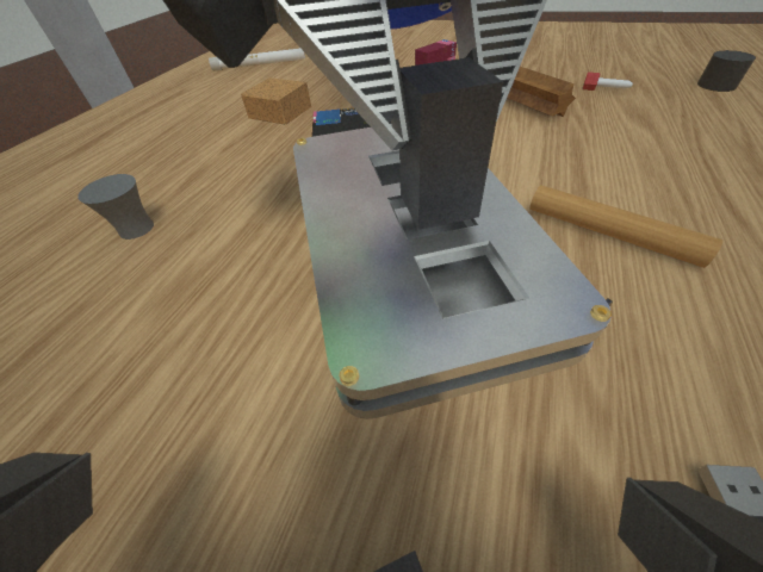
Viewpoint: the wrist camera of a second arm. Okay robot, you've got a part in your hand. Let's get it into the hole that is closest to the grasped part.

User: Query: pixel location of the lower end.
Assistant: x=437, y=205
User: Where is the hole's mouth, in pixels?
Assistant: x=430, y=210
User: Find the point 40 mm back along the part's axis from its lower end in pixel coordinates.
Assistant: x=445, y=105
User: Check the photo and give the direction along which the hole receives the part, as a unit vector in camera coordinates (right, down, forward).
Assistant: [0.06, 0.67, 0.74]
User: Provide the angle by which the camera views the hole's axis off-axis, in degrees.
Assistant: 54°
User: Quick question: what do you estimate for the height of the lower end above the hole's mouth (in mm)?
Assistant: 5.1 mm
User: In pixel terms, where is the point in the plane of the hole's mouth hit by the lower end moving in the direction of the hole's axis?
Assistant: x=437, y=215
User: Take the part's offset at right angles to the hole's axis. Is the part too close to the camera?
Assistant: Yes.
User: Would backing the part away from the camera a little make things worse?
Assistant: No
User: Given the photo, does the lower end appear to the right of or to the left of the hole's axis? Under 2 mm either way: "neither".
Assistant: Right
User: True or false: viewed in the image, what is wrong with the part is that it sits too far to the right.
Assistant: True
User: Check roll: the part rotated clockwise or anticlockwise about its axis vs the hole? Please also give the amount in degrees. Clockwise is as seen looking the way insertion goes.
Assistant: 0°
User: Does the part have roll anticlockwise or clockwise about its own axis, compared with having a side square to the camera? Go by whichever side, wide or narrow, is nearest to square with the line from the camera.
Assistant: Anticlockwise
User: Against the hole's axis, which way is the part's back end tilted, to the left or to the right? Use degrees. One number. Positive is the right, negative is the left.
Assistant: 0
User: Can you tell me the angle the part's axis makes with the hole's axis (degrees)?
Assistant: 0°
